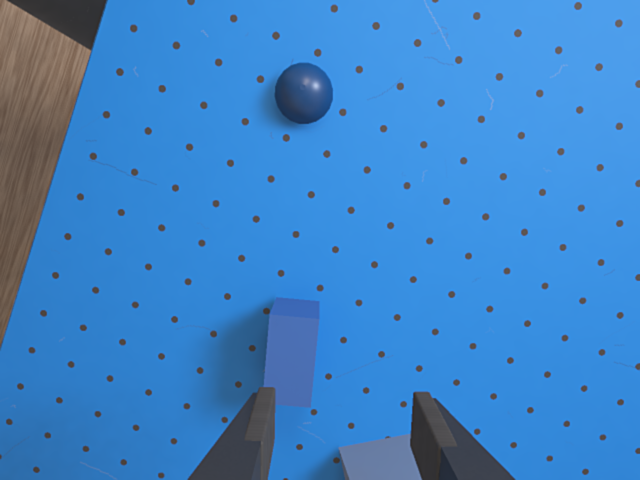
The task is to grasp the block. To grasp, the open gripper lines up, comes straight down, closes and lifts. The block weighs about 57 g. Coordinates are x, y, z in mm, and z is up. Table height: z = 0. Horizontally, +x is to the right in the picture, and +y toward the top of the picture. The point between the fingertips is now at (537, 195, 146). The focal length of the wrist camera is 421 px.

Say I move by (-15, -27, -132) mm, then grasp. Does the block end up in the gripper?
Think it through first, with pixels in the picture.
Open fingertips: (274, 345) and (343, 347)
Their height above the table: 14 mm
Way in: a finger hits the block at (268, 375).
Answer: No

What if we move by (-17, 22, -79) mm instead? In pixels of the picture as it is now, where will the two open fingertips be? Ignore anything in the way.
(257, 290) and (345, 293)

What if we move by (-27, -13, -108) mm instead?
(249, 336) and (325, 339)
